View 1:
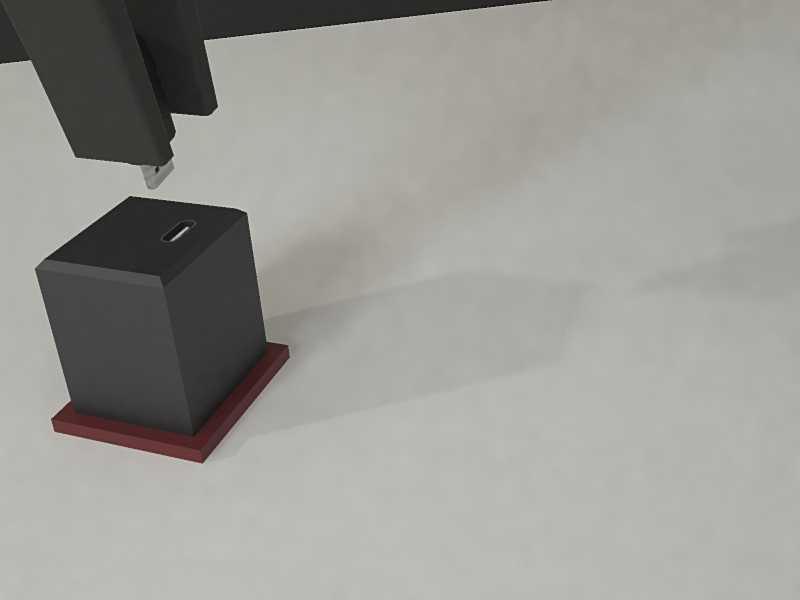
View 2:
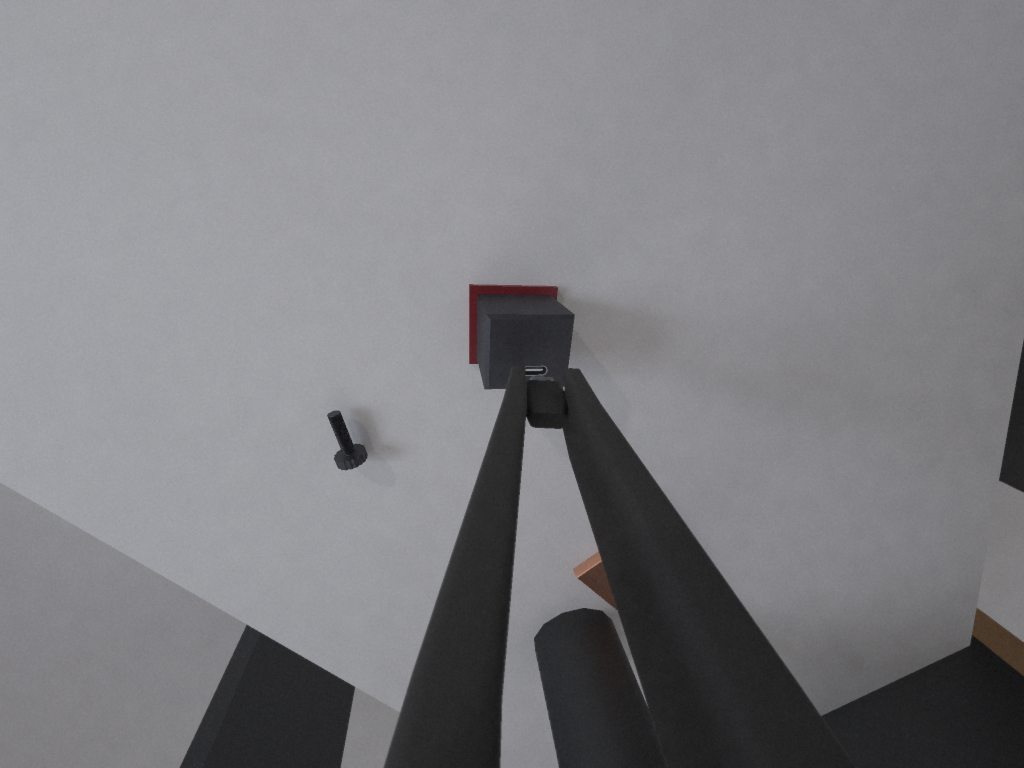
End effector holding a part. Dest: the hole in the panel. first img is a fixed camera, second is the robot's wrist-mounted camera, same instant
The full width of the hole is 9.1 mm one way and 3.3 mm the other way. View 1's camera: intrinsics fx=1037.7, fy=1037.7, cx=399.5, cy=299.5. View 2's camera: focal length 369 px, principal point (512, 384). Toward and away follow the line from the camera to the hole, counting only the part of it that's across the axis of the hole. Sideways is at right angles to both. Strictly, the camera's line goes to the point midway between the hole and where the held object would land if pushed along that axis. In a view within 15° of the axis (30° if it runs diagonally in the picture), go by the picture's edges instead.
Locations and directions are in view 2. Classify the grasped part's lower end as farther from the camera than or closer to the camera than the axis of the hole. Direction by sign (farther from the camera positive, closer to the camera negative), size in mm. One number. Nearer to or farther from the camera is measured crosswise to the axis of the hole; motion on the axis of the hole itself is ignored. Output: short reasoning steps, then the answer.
View 2: tip at (541, 379), hole at (534, 370)
View 1: tip at (161, 178), hole at (178, 230)
Let g be the gap along the axis, d the offset away from view 2's camera, and s the offset to the right in view 2
s ≈ 0.5 mm
In view 2 it looks 3.9 mm out along the axis: 0.45 g + 0.89 d = 3.9
In view 1 it looks 10.7 mm out along the axis: 0.9 g - 0.03 d + 0.43 s = 10.7
Solving: g = 11.6 mm, d = -1.5 mm
Answer: -1.5

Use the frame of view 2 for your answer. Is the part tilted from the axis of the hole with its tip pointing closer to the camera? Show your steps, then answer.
Tip at (541, 379)
20 mm back along its center line: (545, 407)
If it were straight, that would be at (557, 407)
The difference has a component of 5.2 px closer to the camera
At about 2.82 px/mm, that's 5.2 / 2.82 = 1.8 mm
Its tail end leans asin(1.8 / 20) = 5° that way, so its tip points farther from the camera
Answer: no

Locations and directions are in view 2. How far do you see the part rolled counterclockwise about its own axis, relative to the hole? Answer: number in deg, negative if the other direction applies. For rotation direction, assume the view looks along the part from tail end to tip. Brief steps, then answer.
Across its tip, its midline runs from (529, 379) to (553, 380)
Matched to the hole, that would run from (529, 379) to (553, 380)
So it's rolled about 0°
Answer: 0
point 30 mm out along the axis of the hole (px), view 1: (151, 86)
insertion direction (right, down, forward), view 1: [0.06, 0.86, 0.51]
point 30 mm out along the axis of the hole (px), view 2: (556, 409)
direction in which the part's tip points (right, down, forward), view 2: [0.01, -0.42, 0.91]
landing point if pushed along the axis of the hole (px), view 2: (534, 367)
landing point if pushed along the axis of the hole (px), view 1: (171, 230)
